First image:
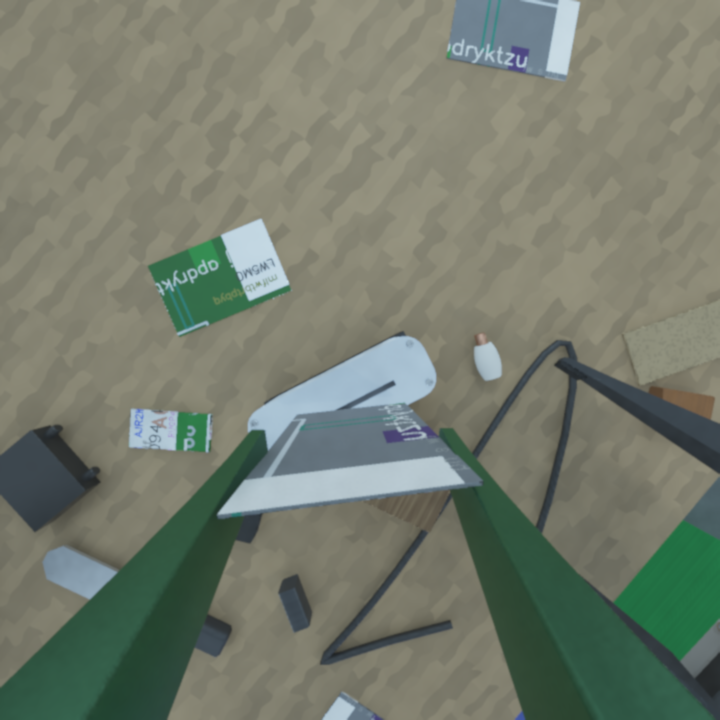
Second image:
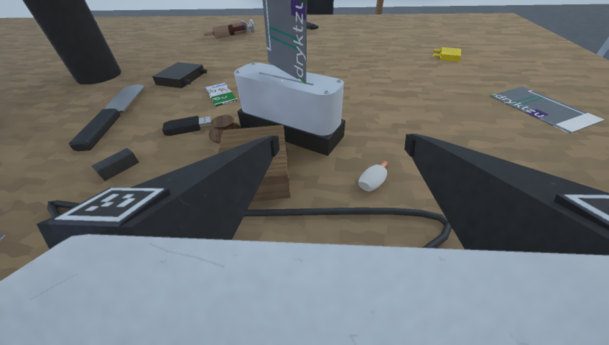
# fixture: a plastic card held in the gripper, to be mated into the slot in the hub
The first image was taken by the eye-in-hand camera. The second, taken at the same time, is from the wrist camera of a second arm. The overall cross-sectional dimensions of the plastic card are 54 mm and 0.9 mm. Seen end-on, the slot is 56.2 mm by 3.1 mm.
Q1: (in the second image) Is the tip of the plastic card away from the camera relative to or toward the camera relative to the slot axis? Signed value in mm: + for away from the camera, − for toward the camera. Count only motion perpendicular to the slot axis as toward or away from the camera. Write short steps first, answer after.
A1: The second image: tip at (285, 72), slot at (284, 78)
The first image: tip at (351, 409), slot at (347, 407)
Let g be the gap along the axis, d the offset away from the second image's camera, and s the offset to the right in the second image
s ≈ 1.4 mm
In the second image it looks 4.8 mm out along the axis: 0.92 g + 0.38 d = 4.8
In the first image it looks 2.3 mm across the axis (right is positive): -0.96 d + 0.27 s = 2.3
Solving: g = 6.0 mm, d = -2.0 mm
So: -2.0
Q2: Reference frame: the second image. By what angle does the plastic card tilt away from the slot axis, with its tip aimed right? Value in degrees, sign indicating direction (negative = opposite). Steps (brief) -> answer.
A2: Tip at (285, 72)
50 mm back along its center line: (282, 1)
If it were straight, that would be at (280, 1)
The difference has a component of 2.4 px right
At about 1.42 px/mm, that's 2.4 / 1.42 = 1.7 mm
Its rear end leans asin(1.7 / 50) = 2° that way, so its tip points left
So: -2
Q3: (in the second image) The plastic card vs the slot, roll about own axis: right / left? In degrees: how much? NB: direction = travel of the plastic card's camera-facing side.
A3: Left, 22°
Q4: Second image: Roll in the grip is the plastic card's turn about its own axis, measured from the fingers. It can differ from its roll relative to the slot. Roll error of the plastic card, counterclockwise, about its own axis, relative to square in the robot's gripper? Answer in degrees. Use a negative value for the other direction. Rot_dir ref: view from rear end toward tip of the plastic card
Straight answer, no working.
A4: 5
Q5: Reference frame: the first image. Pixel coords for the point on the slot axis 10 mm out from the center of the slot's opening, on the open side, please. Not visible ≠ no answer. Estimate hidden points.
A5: (346, 411)
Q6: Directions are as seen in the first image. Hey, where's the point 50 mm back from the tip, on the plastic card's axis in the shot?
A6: (352, 441)
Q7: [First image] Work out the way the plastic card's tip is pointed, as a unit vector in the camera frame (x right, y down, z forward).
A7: [-0.05, -0.01, 1.00]
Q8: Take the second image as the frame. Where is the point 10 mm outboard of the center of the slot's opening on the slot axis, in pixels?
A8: (283, 66)
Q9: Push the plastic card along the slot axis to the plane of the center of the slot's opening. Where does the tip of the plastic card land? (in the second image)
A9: (286, 79)
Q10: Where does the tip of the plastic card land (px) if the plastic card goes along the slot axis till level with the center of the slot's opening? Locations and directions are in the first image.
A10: (351, 406)
